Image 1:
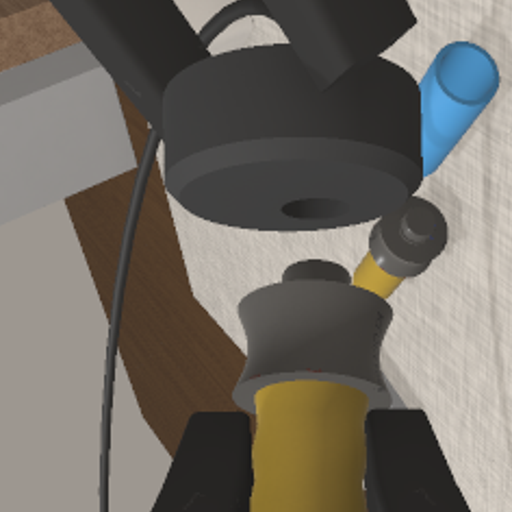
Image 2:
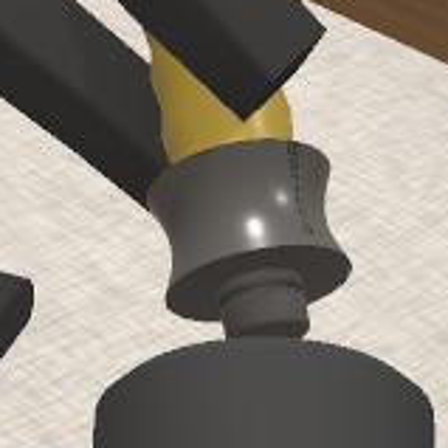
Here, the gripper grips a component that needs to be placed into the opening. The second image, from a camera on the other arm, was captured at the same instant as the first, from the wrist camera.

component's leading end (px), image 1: (316, 274)
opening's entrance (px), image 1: (315, 209)
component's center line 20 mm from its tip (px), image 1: (312, 388)
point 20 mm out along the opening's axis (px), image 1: (318, 325)
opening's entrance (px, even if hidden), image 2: (290, 423)
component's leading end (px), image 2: (268, 336)
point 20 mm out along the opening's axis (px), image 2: (289, 289)
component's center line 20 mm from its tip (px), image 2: (241, 200)
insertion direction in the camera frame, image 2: [0.00, 0.93, -0.36]
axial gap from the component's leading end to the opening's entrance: 12.0 mm
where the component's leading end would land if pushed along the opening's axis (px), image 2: (268, 418)
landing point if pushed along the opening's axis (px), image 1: (315, 203)
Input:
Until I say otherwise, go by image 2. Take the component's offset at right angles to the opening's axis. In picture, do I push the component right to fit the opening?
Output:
Yes
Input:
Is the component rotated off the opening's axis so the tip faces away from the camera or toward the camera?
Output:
away
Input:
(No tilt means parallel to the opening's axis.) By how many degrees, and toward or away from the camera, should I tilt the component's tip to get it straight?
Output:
9 degrees, toward the camera.
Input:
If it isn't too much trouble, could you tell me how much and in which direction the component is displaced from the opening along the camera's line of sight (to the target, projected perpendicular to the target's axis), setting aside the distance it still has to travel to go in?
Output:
1.4 mm toward the camera
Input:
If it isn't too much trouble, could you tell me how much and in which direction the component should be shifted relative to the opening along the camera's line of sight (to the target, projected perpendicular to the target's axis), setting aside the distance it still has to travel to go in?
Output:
1.4 mm away from the camera
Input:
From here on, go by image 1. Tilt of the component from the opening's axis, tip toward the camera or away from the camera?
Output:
away
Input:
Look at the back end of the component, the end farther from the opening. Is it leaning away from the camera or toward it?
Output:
Toward it
